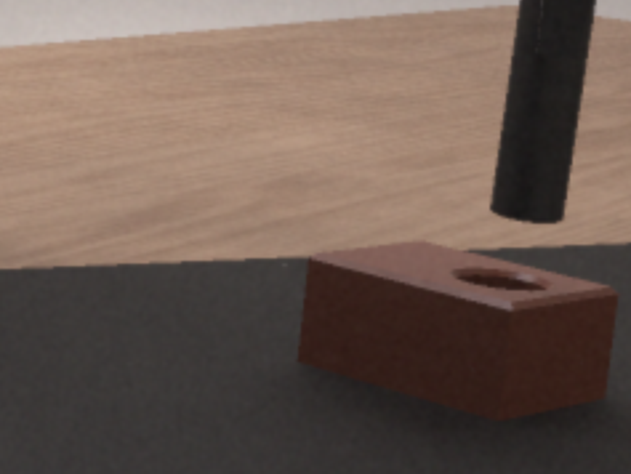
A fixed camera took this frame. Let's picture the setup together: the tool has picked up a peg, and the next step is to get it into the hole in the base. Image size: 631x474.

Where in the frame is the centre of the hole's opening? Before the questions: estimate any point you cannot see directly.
x=501, y=279
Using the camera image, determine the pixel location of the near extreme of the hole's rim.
x=500, y=287
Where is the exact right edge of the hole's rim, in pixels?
x=547, y=285
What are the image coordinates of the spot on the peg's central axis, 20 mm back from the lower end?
x=538, y=131
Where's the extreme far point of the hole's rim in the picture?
x=502, y=271
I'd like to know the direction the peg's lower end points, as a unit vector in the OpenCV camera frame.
[-0.11, 0.96, 0.24]
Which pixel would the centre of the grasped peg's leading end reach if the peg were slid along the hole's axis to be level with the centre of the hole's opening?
x=518, y=283
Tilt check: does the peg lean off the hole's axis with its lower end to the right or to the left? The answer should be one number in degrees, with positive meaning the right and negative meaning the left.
-1.3
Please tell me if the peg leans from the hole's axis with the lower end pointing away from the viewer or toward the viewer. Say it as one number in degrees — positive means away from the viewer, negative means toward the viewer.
4.5
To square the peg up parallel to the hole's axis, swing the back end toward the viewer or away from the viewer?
Away
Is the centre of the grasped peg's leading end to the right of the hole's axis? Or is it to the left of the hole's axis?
Right
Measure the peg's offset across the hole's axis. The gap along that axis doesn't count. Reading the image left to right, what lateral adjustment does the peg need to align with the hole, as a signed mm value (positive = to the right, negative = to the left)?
-4.0 mm
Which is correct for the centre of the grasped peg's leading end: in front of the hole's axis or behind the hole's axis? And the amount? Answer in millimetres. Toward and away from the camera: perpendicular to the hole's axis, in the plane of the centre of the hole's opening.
Unclear from this view: somewhere between 5.0 mm in front and 10.0 mm behind. I'd look again from closer, or from another side.
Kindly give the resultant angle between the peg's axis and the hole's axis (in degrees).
4.7°
